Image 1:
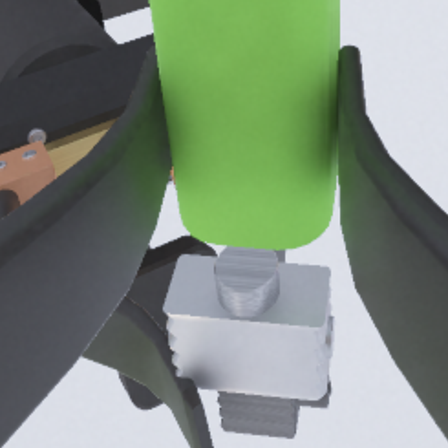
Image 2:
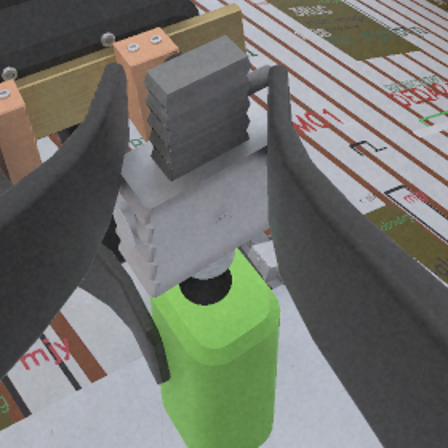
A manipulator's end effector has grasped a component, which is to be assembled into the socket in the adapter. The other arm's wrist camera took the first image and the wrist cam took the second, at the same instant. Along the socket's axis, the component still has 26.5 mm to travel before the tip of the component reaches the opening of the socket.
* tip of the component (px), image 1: (246,264)
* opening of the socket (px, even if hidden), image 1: (261,199)
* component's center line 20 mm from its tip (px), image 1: (253,337)
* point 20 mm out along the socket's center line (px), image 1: (267,289)
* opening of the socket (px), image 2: (205,280)
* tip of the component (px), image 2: (204,252)
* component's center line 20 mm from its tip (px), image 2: (202,180)
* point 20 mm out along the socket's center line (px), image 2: (203,222)
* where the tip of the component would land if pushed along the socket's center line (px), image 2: (207,330)
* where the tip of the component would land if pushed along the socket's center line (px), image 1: (235,150)

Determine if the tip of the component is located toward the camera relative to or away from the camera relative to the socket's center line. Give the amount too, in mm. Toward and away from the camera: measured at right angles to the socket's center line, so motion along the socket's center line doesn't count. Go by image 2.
11 mm toward

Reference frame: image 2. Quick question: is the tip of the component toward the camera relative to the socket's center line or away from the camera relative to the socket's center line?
toward

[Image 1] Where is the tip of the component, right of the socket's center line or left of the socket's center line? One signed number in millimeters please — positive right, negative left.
-3
